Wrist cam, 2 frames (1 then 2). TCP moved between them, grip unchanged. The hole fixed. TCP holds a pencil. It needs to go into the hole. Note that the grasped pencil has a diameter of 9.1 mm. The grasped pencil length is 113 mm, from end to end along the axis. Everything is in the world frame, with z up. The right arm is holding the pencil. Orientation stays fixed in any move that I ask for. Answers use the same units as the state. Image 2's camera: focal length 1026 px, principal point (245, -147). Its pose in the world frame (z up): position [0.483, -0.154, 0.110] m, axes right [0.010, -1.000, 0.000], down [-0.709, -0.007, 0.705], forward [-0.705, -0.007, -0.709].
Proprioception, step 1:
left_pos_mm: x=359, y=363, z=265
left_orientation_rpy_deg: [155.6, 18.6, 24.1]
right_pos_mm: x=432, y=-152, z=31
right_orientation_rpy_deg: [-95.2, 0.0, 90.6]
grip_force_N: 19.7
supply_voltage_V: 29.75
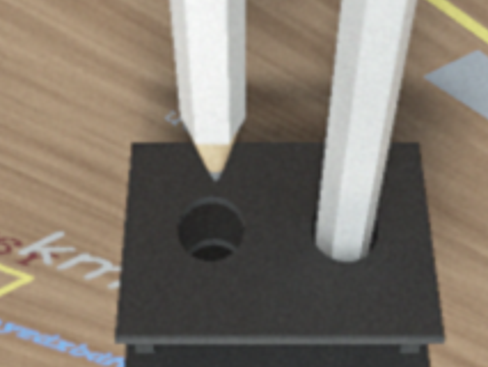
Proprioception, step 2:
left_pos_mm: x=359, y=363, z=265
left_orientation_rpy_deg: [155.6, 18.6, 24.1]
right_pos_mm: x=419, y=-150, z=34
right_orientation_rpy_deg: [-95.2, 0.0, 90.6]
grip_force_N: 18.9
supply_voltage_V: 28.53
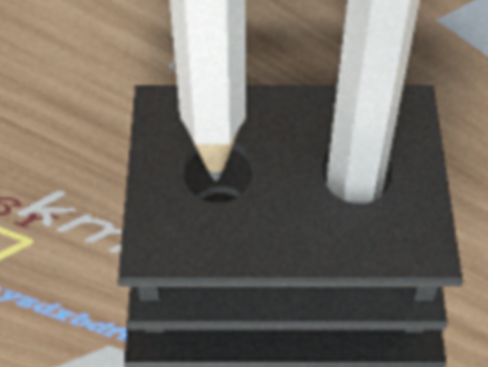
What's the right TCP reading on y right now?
-150 mm
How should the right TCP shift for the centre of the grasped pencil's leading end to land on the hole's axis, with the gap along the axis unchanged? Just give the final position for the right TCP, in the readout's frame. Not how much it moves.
x=419, y=-150, z=31
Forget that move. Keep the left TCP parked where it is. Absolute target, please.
x=359, y=363, z=265
